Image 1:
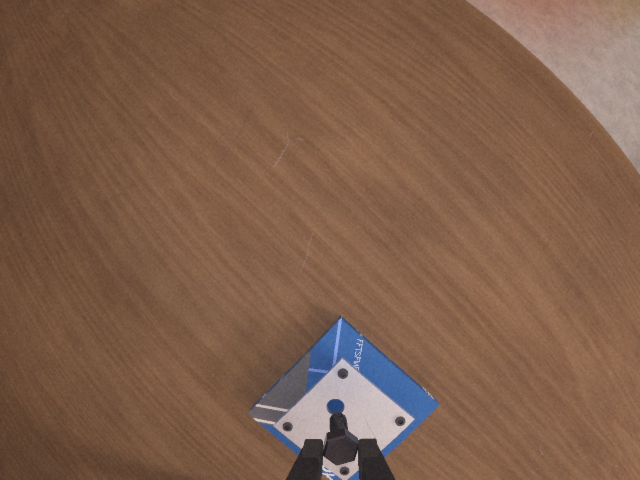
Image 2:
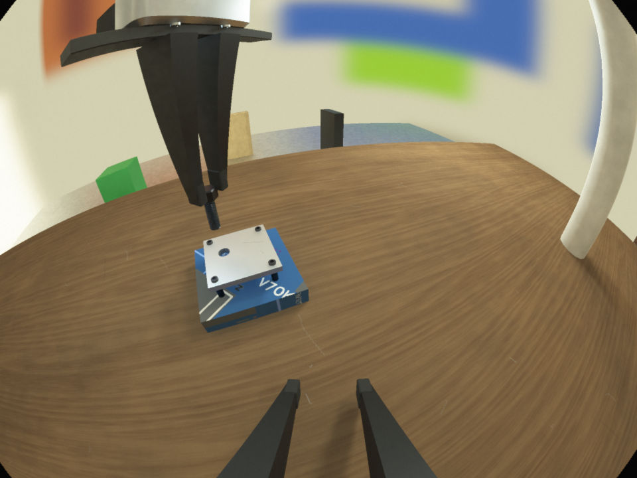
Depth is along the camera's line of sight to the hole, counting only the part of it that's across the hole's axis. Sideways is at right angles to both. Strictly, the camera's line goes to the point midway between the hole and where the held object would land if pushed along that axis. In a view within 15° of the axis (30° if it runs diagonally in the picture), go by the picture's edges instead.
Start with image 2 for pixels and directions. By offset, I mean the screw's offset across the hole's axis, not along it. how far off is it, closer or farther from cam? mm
farther, 2.8 mm
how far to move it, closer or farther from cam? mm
closer, 2.8 mm
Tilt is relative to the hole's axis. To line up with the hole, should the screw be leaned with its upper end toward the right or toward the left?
Its upper end should be leaned toward the left.
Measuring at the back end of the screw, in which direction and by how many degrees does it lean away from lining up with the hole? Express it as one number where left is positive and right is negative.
-2°
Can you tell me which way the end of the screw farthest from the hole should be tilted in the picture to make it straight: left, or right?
Left
